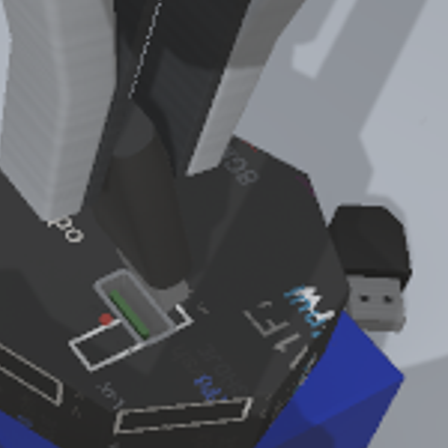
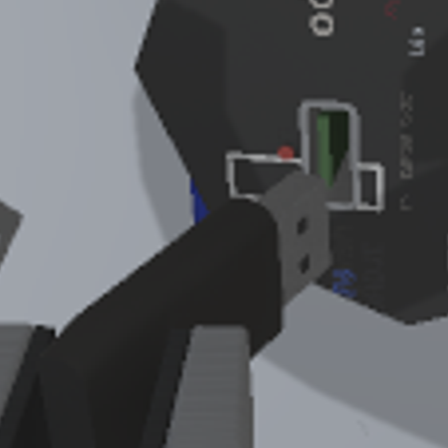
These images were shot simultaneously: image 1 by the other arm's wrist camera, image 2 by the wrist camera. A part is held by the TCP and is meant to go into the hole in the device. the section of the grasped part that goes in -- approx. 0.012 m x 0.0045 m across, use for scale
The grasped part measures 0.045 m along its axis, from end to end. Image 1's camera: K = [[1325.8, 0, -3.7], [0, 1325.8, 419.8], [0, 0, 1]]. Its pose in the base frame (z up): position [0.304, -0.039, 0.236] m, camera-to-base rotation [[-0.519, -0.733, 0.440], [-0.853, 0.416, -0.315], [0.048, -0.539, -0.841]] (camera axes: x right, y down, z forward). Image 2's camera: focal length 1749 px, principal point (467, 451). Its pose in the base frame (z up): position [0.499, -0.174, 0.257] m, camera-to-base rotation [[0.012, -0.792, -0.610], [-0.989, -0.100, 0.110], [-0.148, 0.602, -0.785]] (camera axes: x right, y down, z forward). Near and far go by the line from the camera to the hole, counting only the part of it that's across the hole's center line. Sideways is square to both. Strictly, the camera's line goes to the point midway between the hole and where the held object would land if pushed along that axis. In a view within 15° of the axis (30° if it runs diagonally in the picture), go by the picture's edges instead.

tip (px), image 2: (313, 218)
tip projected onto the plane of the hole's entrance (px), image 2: (331, 176)
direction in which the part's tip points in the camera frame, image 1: [0.24, 0.35, 0.91]
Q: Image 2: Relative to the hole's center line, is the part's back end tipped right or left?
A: left
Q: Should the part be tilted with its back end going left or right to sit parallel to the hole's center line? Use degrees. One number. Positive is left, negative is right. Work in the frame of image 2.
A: -18
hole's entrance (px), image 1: (134, 306)
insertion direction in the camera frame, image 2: [0.15, -0.60, 0.78]
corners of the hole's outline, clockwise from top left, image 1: (98, 285), (125, 272), (171, 328), (143, 342)
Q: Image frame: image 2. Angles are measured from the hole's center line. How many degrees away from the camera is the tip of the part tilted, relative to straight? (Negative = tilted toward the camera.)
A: -9°
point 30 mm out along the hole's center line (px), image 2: (272, 286)
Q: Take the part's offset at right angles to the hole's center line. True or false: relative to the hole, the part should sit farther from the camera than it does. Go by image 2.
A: False
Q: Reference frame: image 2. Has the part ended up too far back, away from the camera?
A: Yes
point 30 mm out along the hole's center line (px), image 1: (163, 174)
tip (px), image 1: (154, 277)
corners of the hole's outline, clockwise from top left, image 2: (307, 106), (350, 110), (353, 204), (311, 200)
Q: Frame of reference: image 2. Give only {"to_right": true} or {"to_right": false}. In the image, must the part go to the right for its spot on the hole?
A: {"to_right": false}
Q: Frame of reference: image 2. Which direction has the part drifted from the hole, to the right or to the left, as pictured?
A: It has drifted to the right.
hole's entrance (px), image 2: (330, 156)
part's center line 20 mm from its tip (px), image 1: (135, 211)
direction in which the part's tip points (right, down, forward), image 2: [0.48, -0.54, 0.69]
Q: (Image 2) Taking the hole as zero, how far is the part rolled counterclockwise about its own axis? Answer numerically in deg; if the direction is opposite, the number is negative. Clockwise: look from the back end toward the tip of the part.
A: 0
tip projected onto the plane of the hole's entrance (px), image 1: (144, 318)
